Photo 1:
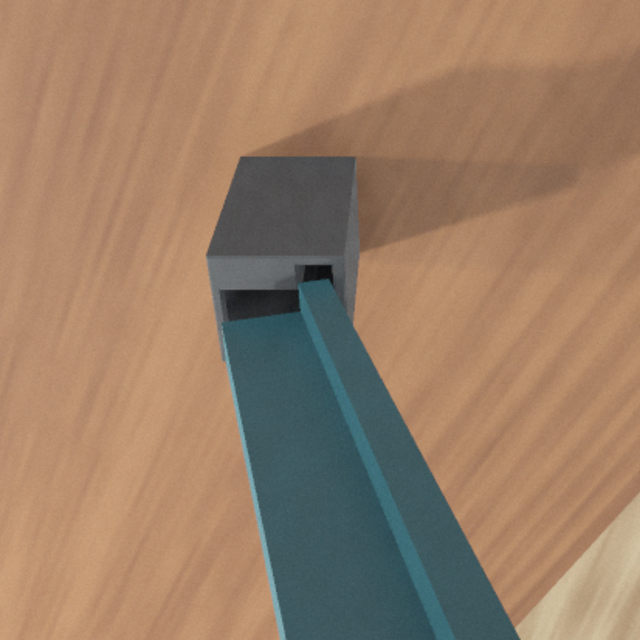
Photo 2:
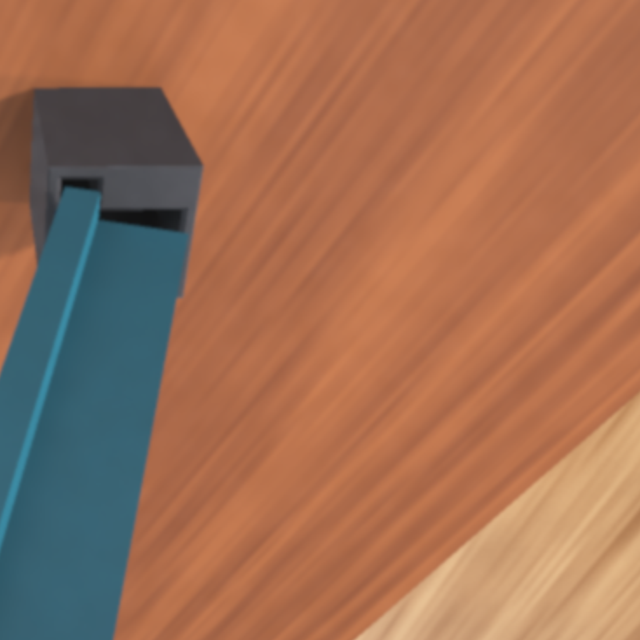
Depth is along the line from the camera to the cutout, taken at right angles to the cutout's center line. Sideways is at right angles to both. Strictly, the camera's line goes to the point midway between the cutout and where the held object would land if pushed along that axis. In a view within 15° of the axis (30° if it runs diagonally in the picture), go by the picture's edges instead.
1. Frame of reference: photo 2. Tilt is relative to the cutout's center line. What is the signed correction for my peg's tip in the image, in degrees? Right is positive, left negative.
-19°
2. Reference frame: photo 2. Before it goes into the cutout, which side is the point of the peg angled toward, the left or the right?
It's angled toward the right.
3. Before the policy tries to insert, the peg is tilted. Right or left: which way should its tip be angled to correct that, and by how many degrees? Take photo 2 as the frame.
Left, 19 degrees
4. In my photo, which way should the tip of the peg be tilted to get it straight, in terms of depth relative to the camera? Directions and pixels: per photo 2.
Away from the camera
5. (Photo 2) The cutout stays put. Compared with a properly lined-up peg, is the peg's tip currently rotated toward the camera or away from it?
The tip is rotated 7° toward the camera.
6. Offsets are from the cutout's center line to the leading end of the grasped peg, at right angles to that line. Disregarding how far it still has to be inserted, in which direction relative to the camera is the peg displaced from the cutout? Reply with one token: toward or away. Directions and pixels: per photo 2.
toward
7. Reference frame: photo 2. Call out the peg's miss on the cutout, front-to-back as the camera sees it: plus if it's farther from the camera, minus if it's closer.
-1.5 mm
